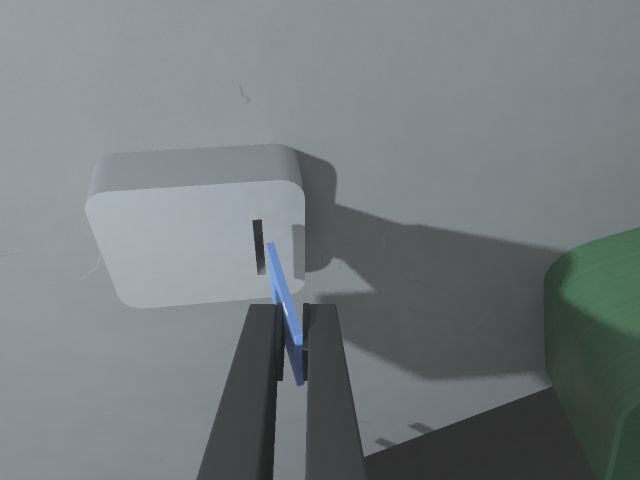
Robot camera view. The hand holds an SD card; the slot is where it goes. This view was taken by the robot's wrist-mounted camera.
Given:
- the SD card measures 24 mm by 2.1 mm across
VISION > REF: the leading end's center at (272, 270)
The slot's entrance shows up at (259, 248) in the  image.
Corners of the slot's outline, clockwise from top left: (252, 220), (261, 219), (266, 274), (257, 275)
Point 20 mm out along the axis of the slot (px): (263, 299)
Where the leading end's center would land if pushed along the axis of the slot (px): (269, 243)
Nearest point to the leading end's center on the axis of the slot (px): (261, 275)
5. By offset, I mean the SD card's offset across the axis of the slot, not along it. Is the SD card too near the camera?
Yes
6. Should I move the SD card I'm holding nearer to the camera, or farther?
I should move it farther.
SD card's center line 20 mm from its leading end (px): (288, 324)
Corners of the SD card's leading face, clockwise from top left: (266, 242), (273, 241), (277, 294), (271, 296)
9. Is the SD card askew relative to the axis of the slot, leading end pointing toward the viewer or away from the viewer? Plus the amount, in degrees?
0°
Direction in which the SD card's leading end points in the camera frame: [-0.28, -0.70, 0.66]
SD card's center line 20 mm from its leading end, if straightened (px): (277, 326)
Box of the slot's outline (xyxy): [252, 219, 266, 275]
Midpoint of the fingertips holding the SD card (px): (293, 319)
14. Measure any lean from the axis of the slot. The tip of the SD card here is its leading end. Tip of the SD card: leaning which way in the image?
Left
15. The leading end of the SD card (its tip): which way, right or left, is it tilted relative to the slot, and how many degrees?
Left, 9°
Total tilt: 9°
